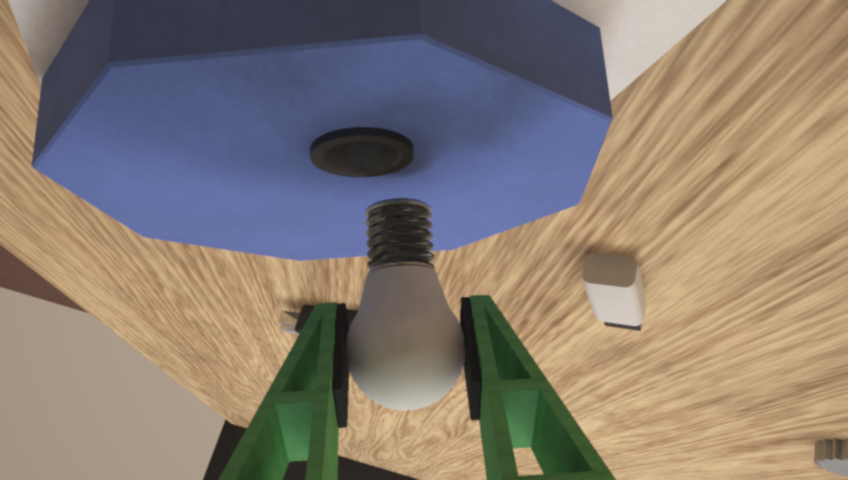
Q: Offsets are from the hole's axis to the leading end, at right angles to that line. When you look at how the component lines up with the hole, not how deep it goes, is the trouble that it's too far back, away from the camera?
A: Yes
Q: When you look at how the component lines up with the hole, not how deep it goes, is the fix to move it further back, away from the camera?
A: No
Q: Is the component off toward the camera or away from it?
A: away
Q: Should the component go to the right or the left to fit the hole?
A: It should go to the left.
